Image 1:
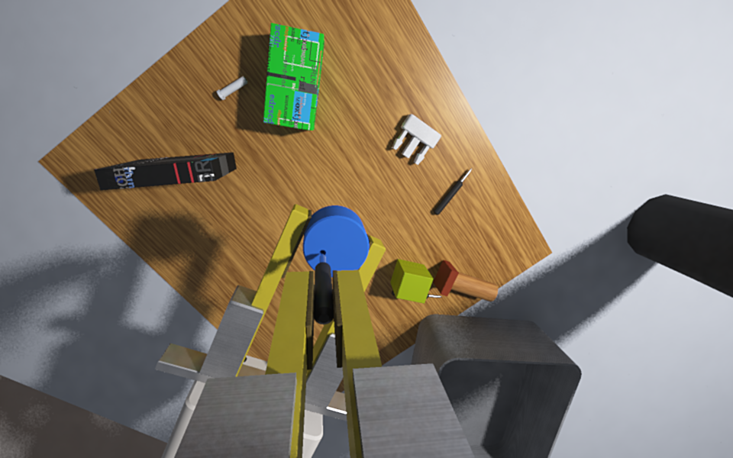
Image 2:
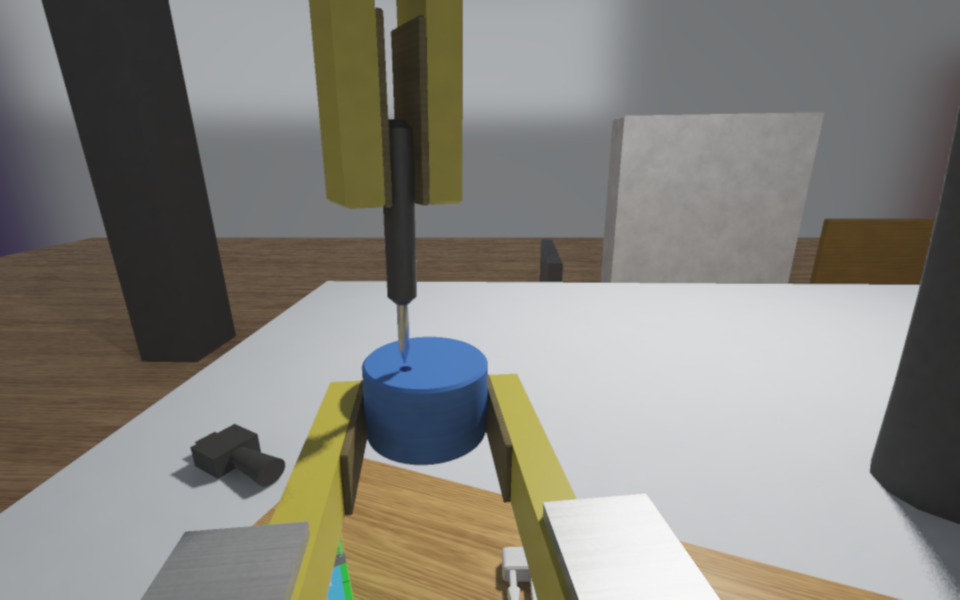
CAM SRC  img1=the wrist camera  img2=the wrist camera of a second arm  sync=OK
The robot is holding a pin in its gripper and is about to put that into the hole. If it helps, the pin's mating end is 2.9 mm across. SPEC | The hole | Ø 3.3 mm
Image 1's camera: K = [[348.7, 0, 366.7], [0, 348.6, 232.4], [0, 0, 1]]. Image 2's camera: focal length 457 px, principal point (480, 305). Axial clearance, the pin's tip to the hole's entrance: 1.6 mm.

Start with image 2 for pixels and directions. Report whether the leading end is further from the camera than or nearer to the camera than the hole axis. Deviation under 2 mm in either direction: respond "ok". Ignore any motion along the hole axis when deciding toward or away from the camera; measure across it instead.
ok
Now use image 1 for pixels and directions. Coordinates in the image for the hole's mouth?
(322, 252)
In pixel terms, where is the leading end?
(322, 253)
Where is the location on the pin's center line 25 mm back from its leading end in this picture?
(323, 276)
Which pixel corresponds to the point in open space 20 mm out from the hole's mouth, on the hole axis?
(322, 270)
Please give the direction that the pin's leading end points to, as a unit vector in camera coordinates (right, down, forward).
[-0.13, -0.33, 0.94]
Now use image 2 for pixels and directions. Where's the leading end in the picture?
(404, 362)
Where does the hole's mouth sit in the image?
(405, 368)
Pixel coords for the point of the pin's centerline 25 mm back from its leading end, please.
(401, 265)
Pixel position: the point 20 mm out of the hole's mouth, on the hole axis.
(402, 293)
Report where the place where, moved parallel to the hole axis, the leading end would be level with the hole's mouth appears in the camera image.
(404, 368)
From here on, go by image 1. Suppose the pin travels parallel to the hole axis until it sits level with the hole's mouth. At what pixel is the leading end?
(322, 252)
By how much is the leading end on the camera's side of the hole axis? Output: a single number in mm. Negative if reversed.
0.1
